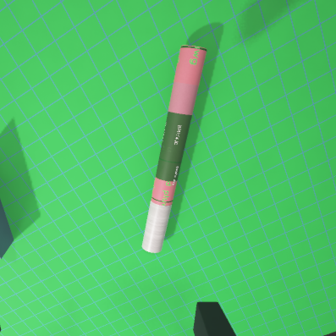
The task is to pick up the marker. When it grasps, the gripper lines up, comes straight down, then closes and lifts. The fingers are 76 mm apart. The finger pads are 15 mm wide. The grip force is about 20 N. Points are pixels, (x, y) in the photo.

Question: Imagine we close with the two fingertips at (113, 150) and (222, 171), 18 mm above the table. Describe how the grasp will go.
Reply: The fingers miss it, and close on air.
